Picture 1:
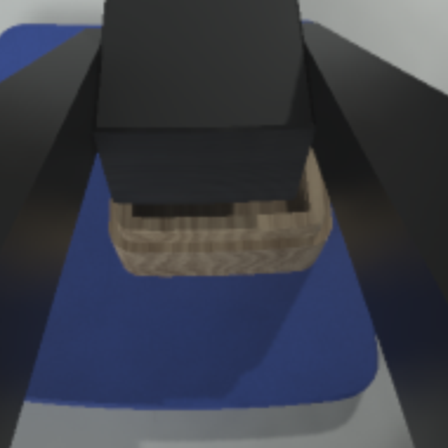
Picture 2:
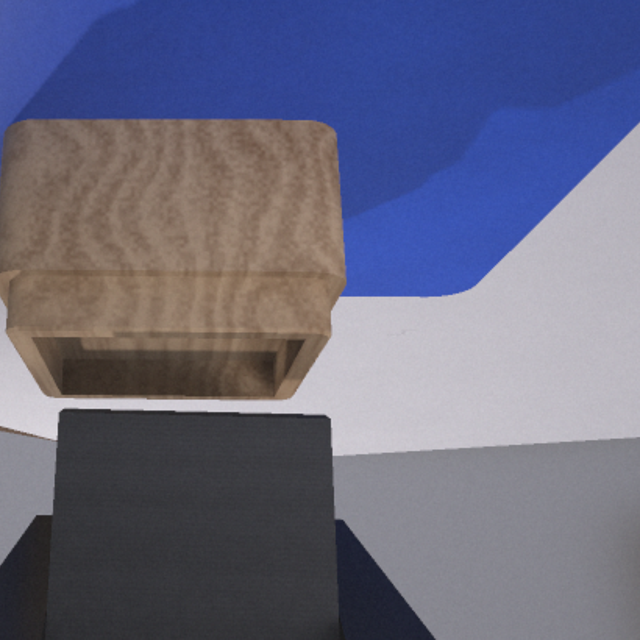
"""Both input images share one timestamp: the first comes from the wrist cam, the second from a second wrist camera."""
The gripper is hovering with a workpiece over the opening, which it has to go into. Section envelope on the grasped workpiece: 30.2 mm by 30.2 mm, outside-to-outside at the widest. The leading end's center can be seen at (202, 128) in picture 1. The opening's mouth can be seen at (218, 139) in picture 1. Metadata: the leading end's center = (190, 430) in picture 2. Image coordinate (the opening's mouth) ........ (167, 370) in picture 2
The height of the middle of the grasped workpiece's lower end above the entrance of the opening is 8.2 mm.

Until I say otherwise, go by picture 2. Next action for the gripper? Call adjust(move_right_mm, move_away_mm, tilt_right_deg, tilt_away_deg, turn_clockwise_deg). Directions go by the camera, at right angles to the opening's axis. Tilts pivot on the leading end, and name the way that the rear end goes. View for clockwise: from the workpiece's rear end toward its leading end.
adjust(-3.0, 1.3, 1, -1, 0)
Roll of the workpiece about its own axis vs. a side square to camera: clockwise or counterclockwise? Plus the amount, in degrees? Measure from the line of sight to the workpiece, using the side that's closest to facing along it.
1° clockwise
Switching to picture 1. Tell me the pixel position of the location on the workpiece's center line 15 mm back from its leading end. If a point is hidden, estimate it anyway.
(202, 86)
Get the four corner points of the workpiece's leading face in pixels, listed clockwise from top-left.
(124, 62), (276, 59), (291, 198), (116, 201)
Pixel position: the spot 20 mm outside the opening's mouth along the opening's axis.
(219, 89)
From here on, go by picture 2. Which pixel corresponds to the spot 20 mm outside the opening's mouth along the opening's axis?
(166, 528)
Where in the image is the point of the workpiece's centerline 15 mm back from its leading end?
(189, 554)
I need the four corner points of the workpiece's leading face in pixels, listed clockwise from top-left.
(64, 408), (324, 414), (290, 448), (86, 443)
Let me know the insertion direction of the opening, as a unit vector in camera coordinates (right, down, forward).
[0.02, -0.94, 0.35]
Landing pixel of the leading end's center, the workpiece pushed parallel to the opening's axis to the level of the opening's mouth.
(190, 368)
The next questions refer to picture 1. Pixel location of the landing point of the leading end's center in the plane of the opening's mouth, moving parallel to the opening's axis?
(202, 146)
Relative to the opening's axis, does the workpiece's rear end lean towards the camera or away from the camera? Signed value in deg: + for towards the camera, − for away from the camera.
-1
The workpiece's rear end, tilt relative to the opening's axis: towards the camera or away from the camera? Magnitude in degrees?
1° away
